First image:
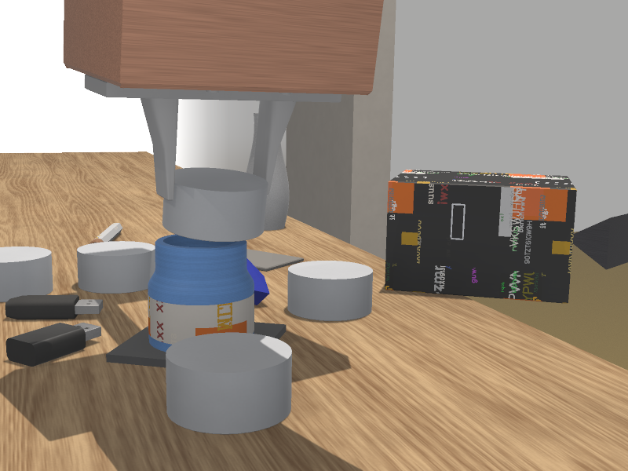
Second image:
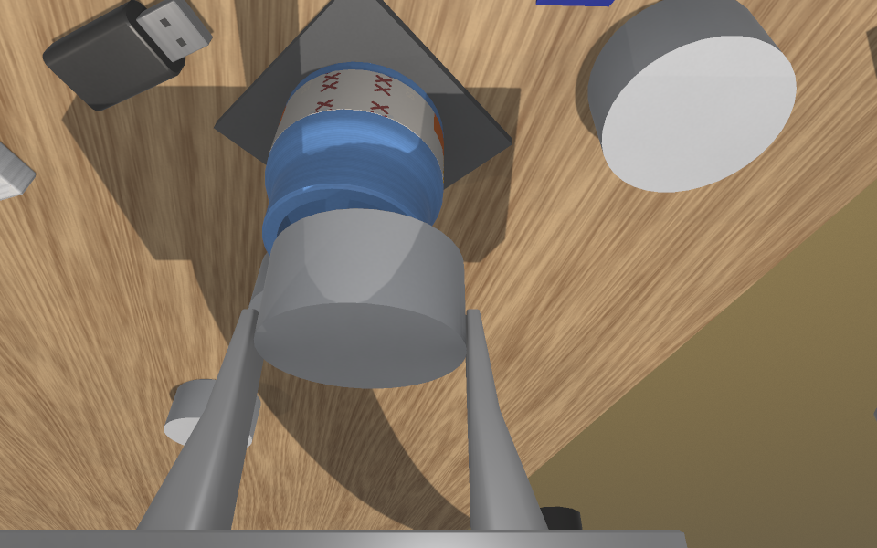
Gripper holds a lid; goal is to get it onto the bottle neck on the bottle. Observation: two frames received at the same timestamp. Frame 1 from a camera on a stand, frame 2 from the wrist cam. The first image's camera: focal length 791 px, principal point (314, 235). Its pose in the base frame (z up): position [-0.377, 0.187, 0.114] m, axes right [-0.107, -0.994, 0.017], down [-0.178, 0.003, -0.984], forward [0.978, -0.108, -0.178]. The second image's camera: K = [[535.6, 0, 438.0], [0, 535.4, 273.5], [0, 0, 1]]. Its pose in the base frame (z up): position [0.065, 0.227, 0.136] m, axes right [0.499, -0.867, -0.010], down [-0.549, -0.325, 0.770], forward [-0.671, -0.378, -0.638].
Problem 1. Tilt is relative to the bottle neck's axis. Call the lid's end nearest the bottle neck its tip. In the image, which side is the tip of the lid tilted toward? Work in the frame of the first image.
Left
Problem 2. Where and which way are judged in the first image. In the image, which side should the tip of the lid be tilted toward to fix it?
Right
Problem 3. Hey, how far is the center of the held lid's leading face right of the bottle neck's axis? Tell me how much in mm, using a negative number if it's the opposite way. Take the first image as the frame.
+5.5
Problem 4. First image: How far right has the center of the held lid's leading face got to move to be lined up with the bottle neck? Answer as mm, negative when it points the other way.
-5.5
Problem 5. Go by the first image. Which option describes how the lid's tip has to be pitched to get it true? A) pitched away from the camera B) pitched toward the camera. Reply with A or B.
B
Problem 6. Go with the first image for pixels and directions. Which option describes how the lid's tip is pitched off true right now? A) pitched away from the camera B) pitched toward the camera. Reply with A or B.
A
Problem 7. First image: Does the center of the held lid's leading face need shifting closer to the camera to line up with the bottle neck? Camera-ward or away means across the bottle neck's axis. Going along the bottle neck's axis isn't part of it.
Yes
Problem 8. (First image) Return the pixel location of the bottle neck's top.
(201, 240)
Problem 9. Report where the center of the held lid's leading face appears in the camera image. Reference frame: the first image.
(213, 226)
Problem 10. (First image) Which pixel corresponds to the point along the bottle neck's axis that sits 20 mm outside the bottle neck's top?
(200, 195)
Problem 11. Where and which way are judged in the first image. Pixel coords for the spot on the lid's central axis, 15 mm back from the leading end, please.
(215, 194)
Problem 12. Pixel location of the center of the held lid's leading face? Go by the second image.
(369, 267)
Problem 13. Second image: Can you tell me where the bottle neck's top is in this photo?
(346, 249)
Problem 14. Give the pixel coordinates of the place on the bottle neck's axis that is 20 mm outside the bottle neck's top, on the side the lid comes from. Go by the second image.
(335, 316)
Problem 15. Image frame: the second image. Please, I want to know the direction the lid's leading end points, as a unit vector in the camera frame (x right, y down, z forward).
[0.00, -0.85, 0.53]
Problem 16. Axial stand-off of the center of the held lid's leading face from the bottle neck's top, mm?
5.5 mm
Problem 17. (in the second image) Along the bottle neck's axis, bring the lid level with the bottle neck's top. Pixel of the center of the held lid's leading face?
(371, 250)
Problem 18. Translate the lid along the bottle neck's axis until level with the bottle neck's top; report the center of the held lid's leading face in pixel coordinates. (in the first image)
(213, 238)
